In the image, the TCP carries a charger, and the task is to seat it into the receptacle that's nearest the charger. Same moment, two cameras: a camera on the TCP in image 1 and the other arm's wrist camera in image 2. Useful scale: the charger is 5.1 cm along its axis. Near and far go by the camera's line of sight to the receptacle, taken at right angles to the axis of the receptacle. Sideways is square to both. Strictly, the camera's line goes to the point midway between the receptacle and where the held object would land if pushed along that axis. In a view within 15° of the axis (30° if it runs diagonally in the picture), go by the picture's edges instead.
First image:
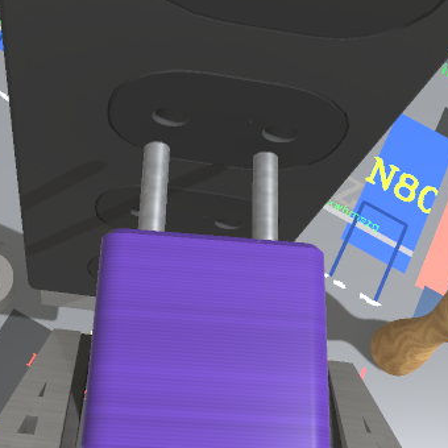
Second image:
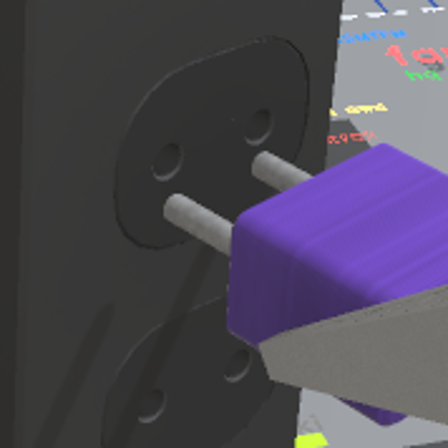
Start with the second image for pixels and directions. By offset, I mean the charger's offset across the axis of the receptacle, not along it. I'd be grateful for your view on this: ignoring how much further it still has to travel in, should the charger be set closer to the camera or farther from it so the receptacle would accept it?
closer
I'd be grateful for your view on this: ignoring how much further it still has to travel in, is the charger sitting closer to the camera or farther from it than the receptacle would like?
farther
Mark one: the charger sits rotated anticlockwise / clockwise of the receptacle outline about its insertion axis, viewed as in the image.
anticlockwise
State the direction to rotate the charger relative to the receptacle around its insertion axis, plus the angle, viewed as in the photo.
clockwise, 2°
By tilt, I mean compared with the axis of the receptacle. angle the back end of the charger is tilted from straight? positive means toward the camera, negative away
-2°
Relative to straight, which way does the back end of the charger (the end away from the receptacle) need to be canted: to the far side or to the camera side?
Camera side
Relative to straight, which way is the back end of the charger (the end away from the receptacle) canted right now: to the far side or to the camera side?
Far side
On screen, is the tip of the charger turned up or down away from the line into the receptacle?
down
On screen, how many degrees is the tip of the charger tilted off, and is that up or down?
2°, down
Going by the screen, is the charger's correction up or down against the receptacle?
The correction is up on the screen.
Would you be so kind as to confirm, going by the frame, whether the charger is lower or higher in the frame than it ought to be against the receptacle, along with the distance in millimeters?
Lower, 5.2 mm
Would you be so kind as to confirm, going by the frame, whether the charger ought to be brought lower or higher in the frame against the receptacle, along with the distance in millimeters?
Higher, 5.2 mm
